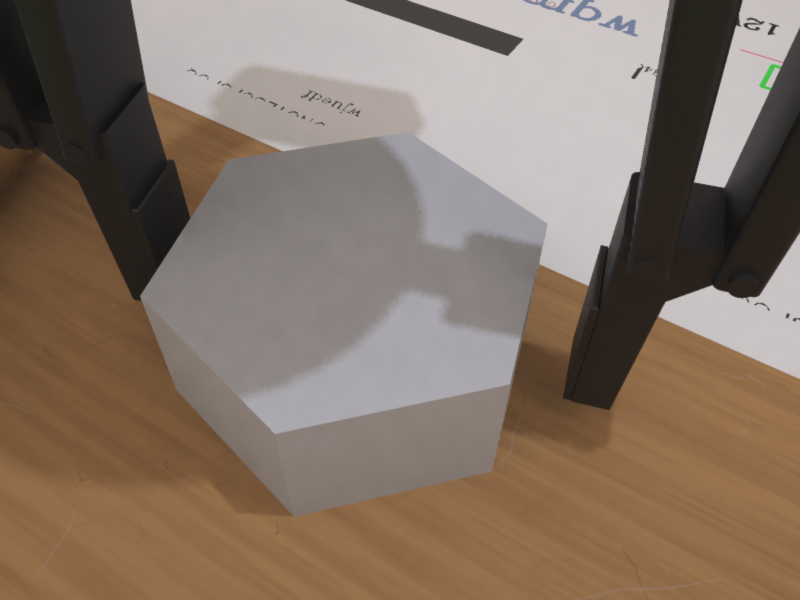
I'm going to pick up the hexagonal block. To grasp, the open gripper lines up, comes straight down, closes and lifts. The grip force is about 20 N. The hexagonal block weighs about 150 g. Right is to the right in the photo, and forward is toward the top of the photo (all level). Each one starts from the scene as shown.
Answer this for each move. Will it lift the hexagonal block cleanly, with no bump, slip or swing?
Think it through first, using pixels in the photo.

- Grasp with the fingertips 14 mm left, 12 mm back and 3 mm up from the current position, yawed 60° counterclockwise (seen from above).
Open fingertips: [118, 492] and [446, 248]
Their height above the table: 14 mm
Way in: a finger hits the hexagonal block at [478, 205].
Answer: No.

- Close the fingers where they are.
Open fingertips: [187, 282] and [567, 368]
Their height above the table: 10 mm
Way in: clear.
The fingers overlap it by 24 mm from their tips.
Width at the pads: 74 mm
Once gripped, the pads press on it head-on.
Weight: about 150 g
Center of mass: [355, 309], 2 mm horizontally from the middle of where it's gripped
The pads can hold that.
Answer: Yes.

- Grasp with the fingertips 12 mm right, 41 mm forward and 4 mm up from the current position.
Open fingertips: [255, 157] and [594, 226]
Their height above the table: 14 mm
Way in: clear.
The fingers overlap it by 20 mm from their tips.
They meet a corner or a slope.
That's too steep for friction to hold.
Answer: No.

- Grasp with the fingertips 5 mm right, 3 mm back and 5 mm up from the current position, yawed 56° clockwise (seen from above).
Open fingertips: [337, 185] and [466, 500]
Their height above the table: 16 mm
Way in: clear.
The fingers overlap it by 18 mm from their tips.
Width at the pads: 75 mm
Once gripped, the pads press on it head-on.
Weight: about 150 g
Center of mass: [355, 309], 8 mm horizontally from the middle of where it's gripped
The pads can hold that.
Answer: Yes.

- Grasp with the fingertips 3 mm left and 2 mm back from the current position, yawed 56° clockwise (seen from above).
Open fingertips: [308, 200] and [422, 510]
Their height above the table: 10 mm
Way in: clear.
The fingers overlap it by 24 mm from their tips.
Width at the pads: 75 mm
Once gripped, the pads press on it head-on.
Weight: about 150 g
Center of mass: [355, 309], 1 mm horizontally from the middle of where it's gripped
The pads can hold that.
Answer: Yes.

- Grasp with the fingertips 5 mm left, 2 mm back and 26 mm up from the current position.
Open fingertips: [137, 207] and [566, 301]
Their height above the table: 37 mm
Way in: clear.
Between the pads: nothing. They close 3 mm short of it.
Answer: No.
